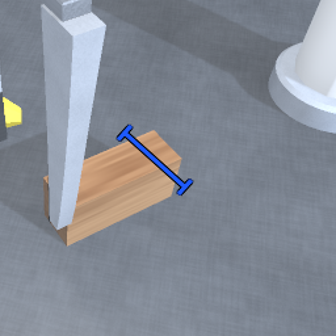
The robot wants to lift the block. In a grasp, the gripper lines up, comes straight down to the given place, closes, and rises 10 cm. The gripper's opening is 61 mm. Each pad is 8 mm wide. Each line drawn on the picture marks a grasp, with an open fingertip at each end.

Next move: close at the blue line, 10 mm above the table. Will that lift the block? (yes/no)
no
